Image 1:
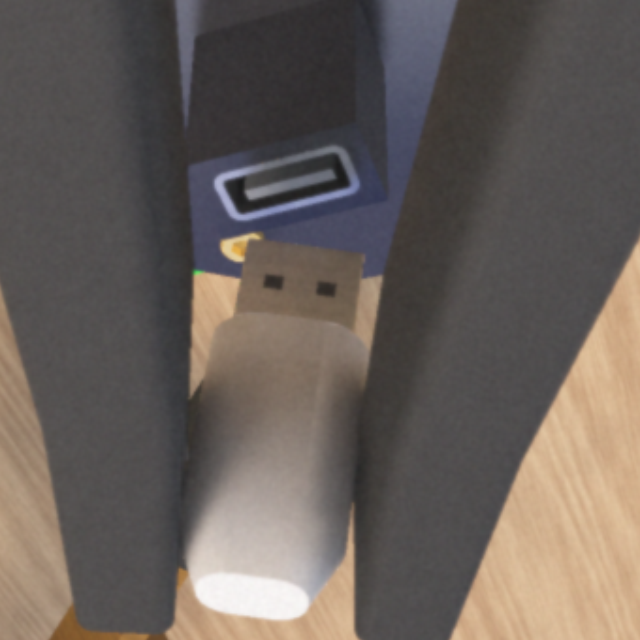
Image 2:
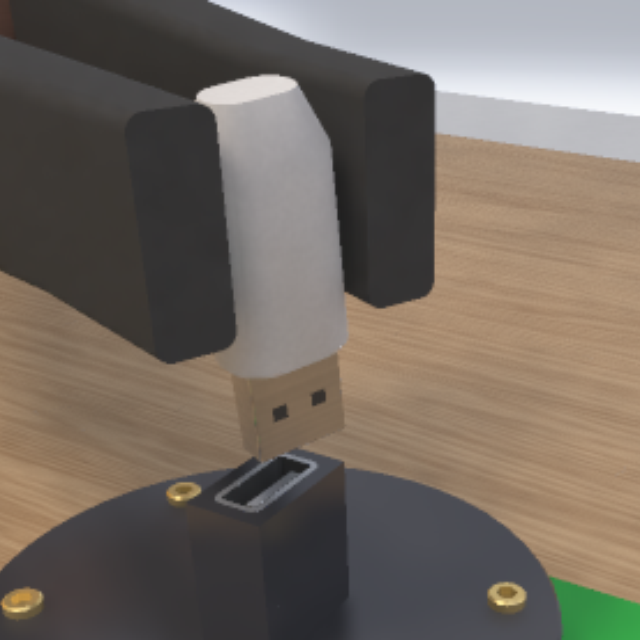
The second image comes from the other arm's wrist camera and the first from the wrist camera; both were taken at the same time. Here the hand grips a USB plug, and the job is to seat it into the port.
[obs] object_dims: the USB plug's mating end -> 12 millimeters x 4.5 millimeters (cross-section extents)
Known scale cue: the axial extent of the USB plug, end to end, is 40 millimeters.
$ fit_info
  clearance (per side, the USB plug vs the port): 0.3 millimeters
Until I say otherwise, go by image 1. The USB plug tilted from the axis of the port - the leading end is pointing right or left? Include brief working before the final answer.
Leading end at [304, 258]
30 mm back along its center line: [267, 499]
If it were straight, that would be at [300, 492]
The difference has a component of 33.6 px left
At about 10.93 px/mm, that's 33.6 / 10.93 = 3.1 mm
Its rear end leans asin(3.1 / 30) = 6° that way, so its leading end points right
Answer: Right

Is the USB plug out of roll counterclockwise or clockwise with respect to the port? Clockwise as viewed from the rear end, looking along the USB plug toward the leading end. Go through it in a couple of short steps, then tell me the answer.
Across its leading end, its midline runs from [246, 250] to [362, 266]
Matched to the port, that would run from [250, 267] to [360, 250]
So it's rolled about 24° clockwise
Answer: Clockwise

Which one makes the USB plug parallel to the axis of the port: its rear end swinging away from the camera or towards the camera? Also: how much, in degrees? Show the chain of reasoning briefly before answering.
Leading end at [304, 258]
30 mm back along its center line: [267, 499]
If it were straight, that would be at [300, 492]
The difference has a component of 9.2 px away from the camera
At about 6.58 px/mm, that's 9.2 / 6.58 = 1.4 mm
Its rear end leans asin(1.4 / 30) = 3° that way, so its leading end points towards the camera
Answer: 3° towards

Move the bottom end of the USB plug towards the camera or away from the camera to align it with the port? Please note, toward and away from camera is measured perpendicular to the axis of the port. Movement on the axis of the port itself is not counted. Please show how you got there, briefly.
Image 1: leading end at [304, 258], port at [287, 183]
Image 2: leading end at [295, 438], port at [267, 481]
Let g be the gap along the axis, d the offset away from image 1's camera, and s the offset to the right in image 1
s ≈ 2.0 mm
In image 1 it looks 7.5 mm out along the axis: 0.68 g + 0.74 d - 0.01 s = 7.5
In image 2 it looks 4.9 mm out along the axis: 0.87 g - 0.42 d + 0.25 s = 4.9
Solving: g = 6.9 mm, d = 3.8 mm
Answer: Towards

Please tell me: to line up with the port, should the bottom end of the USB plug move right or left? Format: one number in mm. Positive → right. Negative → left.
-2.0

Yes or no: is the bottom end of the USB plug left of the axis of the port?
No
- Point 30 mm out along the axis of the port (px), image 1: [280, 406]
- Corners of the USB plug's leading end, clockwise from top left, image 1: [247, 235], [365, 251], [360, 281], [245, 265]
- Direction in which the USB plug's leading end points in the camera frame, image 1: [0.12, -0.79, 0.60]
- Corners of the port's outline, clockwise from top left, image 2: [219, 498], [279, 455], [312, 465], [253, 509]
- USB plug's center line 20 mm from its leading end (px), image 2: [274, 284]
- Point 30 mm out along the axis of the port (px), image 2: [248, 244]
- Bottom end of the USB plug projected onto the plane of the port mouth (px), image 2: [298, 488]
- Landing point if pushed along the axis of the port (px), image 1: [305, 211]
